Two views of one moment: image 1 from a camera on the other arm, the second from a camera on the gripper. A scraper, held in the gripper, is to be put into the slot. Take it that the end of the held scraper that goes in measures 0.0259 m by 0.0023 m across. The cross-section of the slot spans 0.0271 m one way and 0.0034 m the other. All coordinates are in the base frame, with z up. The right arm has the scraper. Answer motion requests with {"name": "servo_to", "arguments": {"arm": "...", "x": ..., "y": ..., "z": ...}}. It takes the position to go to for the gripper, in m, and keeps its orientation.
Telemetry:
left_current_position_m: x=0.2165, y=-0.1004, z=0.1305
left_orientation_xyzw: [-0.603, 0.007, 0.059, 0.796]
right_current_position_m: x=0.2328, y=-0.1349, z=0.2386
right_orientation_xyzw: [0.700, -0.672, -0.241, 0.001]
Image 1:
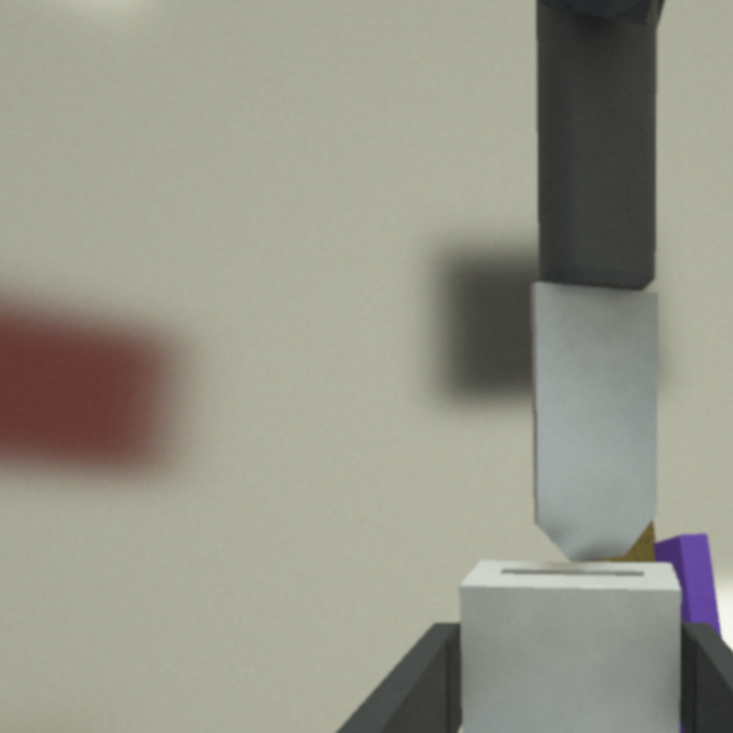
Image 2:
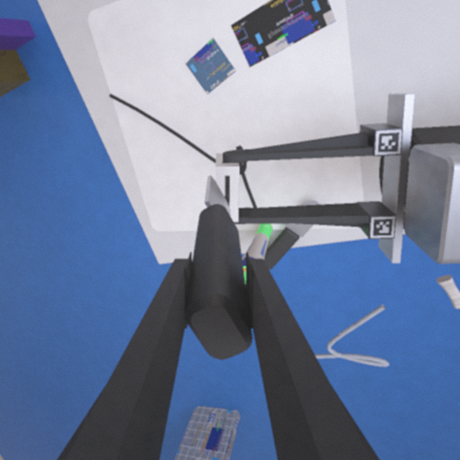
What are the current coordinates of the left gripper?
x=0.2165, y=-0.1004, z=0.1305
